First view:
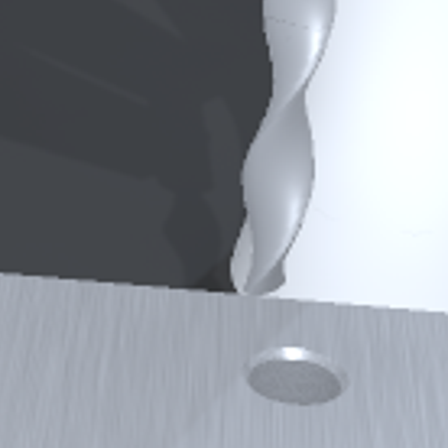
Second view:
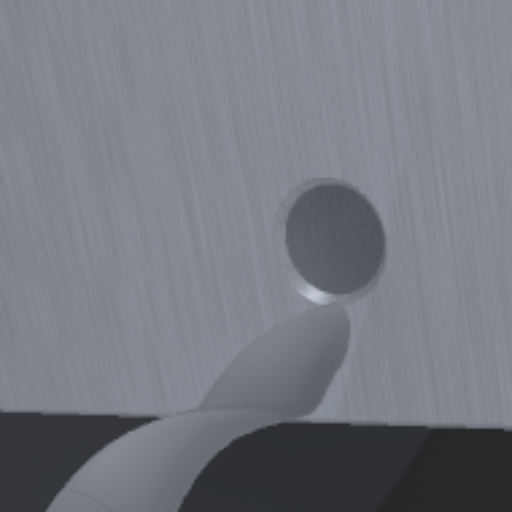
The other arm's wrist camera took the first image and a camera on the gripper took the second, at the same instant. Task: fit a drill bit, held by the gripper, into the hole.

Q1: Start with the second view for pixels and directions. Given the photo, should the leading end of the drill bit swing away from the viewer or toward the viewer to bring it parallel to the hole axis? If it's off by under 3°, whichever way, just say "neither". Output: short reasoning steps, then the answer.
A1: Leading end at [330, 341]
20 mm back along its center line: [195, 442]
If it were straight, that would be at [193, 419]
The difference has a component of 10.8 px away from the viewer
At about 8.38 px/mm, that's 10.8 / 8.38 = 1.3 mm
Its back end leans asin(1.3 / 20) = 4° that way, so its leading end points toward the viewer
Answer: away
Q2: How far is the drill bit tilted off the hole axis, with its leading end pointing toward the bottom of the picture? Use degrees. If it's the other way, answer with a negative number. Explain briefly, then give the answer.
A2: Leading end at [330, 341]
20 mm back along its center line: [195, 442]
If it were straight, that would be at [193, 419]
The difference has a component of 21.4 px toward the bottom of the picture
At about 11.49 px/mm, that's 21.4 / 11.49 = 1.9 mm
Its back end leans asin(1.9 / 20) = 5° that way, so its leading end points toward the top of the picture
Answer: -5
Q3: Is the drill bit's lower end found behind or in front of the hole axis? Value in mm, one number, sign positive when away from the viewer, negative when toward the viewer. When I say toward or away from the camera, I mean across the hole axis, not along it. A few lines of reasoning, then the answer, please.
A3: The second view: leading end at [330, 341], hole at [327, 243]
The first view: leading end at [264, 284], hole at [295, 376]
Let g be the gap along the axis, d the offset away from the second view's camera, and s the offset downward in the second view
s ≈ 8.4 mm
In the second view it looks 3.4 mm out along the axis: 0.61 g + 0.79 d - 0.04 s = 3.4
In the first view it looks -4.8 mm across the axis (right is positive): 0.9 d - 0.43 s = -4.8
Solving: g = 7.8 mm, d = -1.3 mm
Answer: -1.3
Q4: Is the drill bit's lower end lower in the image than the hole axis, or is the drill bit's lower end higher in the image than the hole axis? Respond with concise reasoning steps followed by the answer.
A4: Leading end at [330, 341], hole at [327, 243]
Gap along the axis ≈ 7.9 mm
Pushed straight in, it lands at [378, 313]
Its miss has a component of 86.3 px toward the bottom of the picture
Scale that way ≈ 10.31 px/mm
Offset = 86.3 / 10.31 = 8.4 mm
Answer: lower
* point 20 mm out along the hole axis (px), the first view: [311, 225]
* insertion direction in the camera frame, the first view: [-0.07, 0.93, 0.35]
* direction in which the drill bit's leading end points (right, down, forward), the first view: [-0.10, 0.96, 0.25]
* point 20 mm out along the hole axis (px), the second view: [196, 310]
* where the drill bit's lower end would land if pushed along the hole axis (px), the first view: [258, 341]
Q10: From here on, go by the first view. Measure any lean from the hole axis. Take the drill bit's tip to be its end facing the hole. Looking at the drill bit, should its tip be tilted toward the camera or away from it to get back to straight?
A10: away
